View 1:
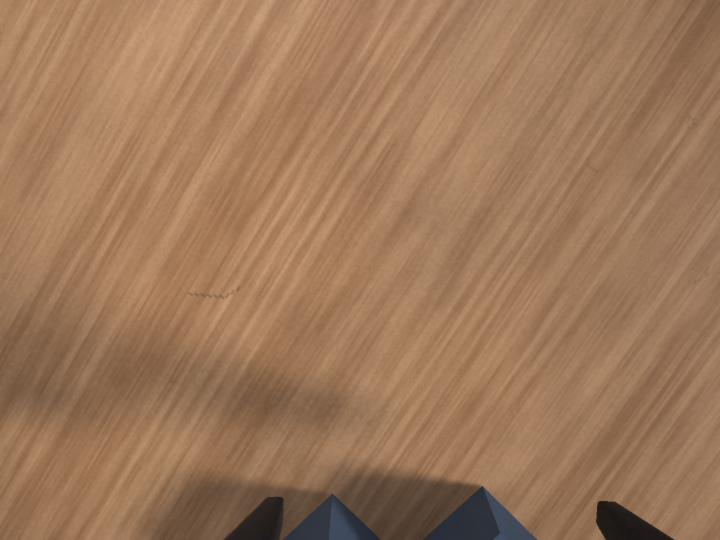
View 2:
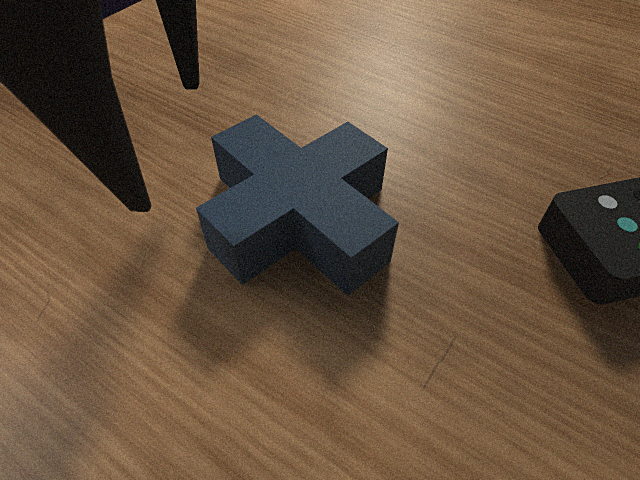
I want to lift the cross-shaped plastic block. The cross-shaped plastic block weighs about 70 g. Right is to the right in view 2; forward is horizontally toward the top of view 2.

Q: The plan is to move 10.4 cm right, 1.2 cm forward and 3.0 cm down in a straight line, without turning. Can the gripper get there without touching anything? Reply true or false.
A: false
